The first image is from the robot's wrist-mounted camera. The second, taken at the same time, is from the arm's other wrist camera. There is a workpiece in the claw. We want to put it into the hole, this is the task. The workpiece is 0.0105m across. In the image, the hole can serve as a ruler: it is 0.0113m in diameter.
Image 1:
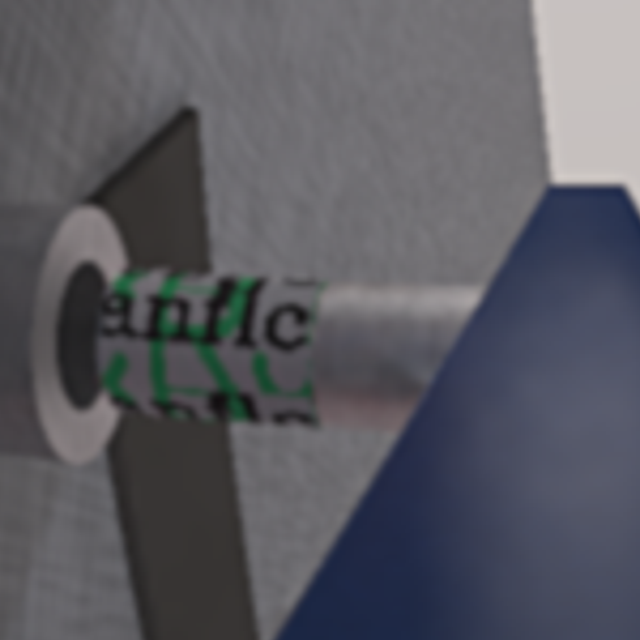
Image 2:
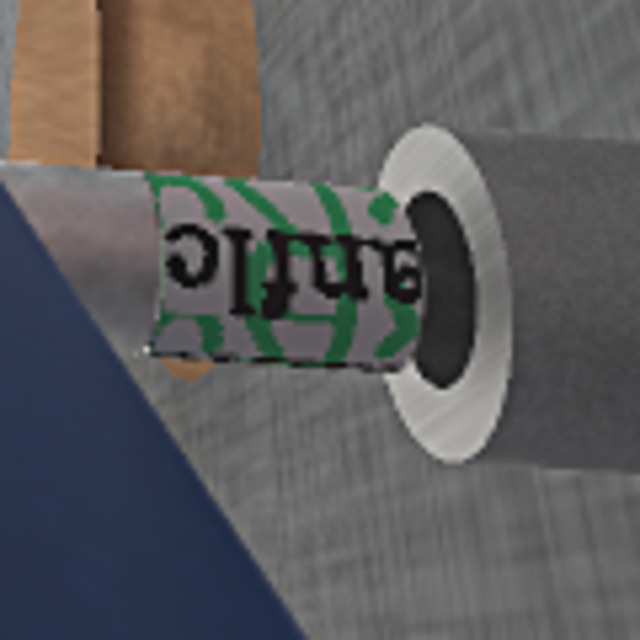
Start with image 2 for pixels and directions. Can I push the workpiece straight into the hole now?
Yes. It's lined up and straight, so slide it straight in.
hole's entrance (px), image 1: (86, 335)
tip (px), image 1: (120, 340)
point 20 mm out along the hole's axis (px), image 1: (353, 355)
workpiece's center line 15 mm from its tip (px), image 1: (321, 354)
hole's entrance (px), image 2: (432, 287)
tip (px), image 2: (389, 279)
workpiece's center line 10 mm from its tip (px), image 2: (226, 268)
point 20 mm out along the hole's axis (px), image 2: (106, 264)
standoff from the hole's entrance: 2.6 mm
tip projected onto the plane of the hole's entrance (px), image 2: (432, 282)
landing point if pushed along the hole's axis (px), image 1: (87, 337)
